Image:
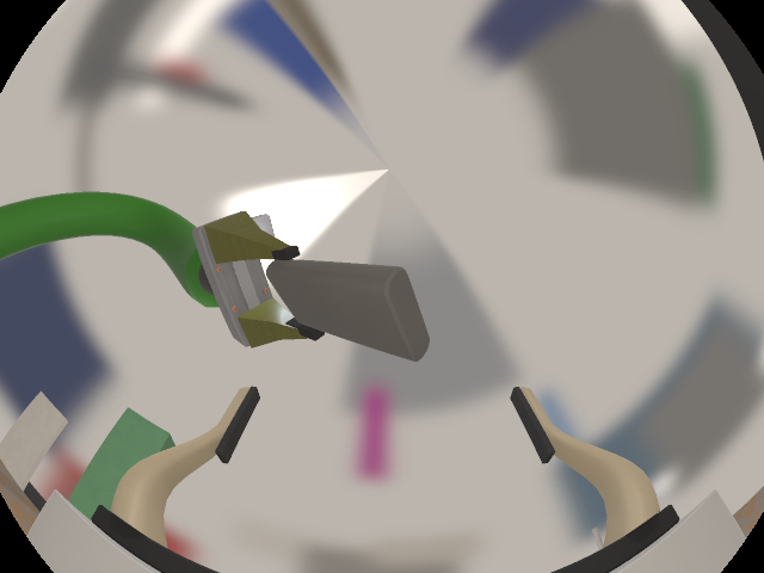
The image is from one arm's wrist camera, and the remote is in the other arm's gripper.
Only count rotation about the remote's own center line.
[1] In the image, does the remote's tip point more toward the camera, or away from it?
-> Toward
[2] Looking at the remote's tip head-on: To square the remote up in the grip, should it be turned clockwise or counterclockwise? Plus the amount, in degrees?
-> Clockwise, 15.1 degrees
